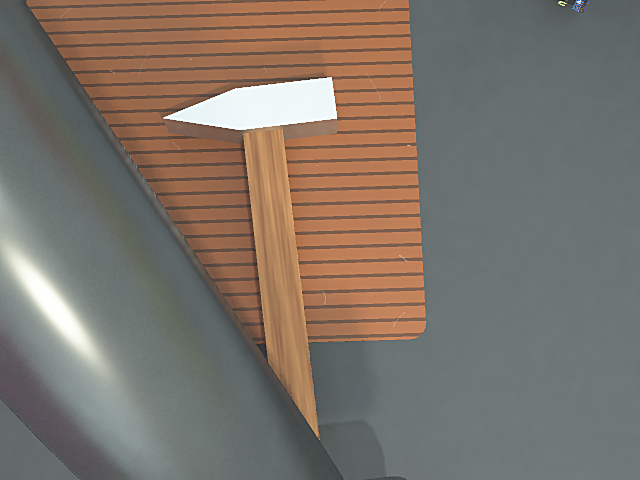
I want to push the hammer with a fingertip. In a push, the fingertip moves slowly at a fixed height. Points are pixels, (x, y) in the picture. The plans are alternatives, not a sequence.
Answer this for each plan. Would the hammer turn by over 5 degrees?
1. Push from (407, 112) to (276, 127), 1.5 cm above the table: No.
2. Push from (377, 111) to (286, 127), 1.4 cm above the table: No.
